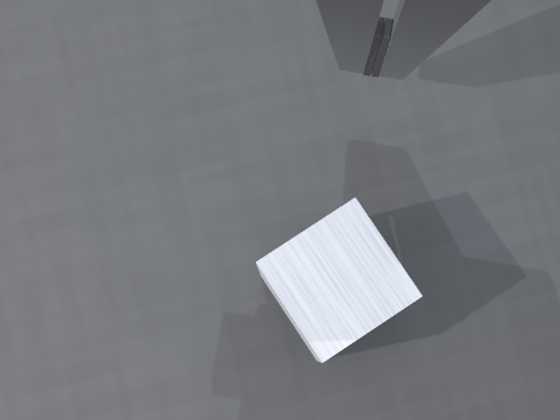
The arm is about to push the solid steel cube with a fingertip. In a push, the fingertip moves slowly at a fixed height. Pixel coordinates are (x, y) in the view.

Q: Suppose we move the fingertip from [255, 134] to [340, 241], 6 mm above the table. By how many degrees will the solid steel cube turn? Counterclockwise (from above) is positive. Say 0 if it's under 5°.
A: -31
